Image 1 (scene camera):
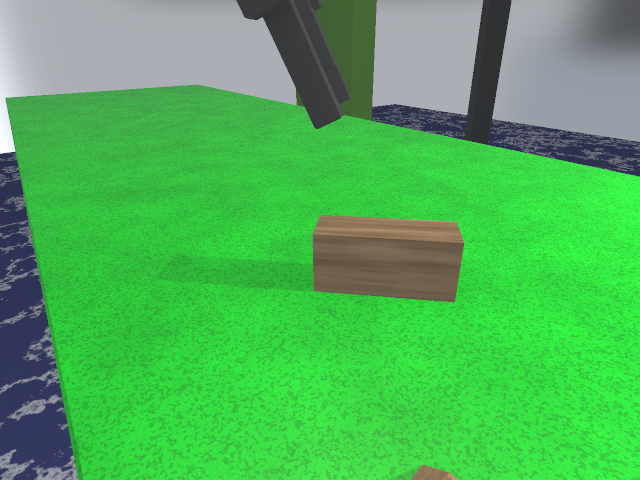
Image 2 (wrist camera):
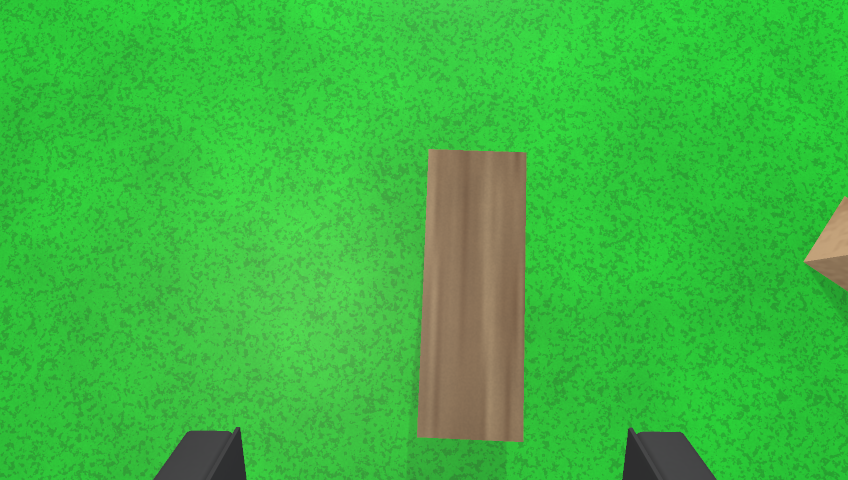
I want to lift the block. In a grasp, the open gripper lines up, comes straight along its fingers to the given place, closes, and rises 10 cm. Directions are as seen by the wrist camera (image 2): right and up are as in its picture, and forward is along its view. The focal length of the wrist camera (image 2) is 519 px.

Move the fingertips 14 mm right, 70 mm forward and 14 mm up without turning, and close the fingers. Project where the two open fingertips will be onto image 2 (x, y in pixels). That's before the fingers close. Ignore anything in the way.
[367, 325] and [583, 324]

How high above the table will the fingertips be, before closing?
48 mm

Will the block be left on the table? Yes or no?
Yes
